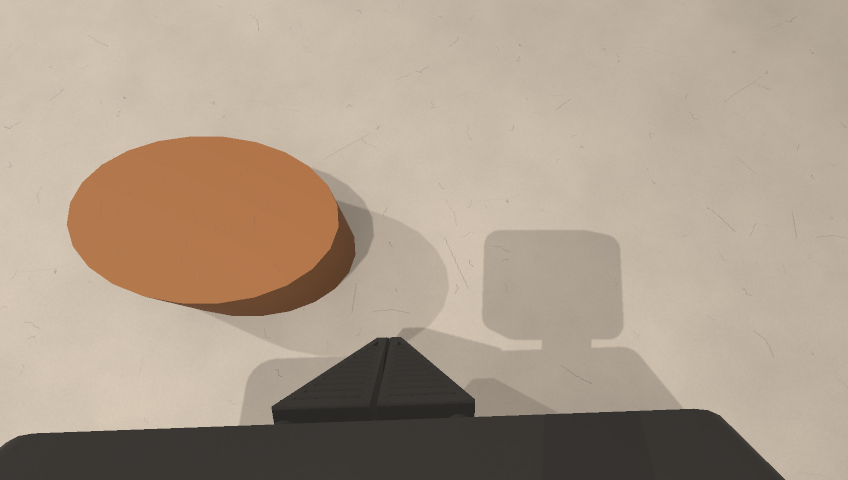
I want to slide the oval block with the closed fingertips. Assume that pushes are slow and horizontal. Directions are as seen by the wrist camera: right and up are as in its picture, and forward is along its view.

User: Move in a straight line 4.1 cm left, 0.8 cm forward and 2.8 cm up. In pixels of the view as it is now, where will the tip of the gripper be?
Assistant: (272, 264)

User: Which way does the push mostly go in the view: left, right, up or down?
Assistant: left

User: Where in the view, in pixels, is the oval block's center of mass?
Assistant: (228, 231)

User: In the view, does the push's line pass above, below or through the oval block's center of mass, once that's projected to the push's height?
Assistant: Through it

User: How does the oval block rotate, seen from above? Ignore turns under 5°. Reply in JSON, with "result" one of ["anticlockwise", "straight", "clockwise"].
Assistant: {"result": "straight"}

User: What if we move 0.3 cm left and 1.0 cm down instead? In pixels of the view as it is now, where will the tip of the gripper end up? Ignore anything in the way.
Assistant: (379, 383)

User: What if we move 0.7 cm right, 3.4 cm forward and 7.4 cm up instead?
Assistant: (413, 147)

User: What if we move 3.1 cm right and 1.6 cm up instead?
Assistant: (484, 304)

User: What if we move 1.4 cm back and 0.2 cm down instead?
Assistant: (385, 372)

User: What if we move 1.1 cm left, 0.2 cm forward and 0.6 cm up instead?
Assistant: (356, 334)

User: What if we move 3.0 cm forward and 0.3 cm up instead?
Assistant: (396, 324)

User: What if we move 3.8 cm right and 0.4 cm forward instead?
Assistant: (504, 350)
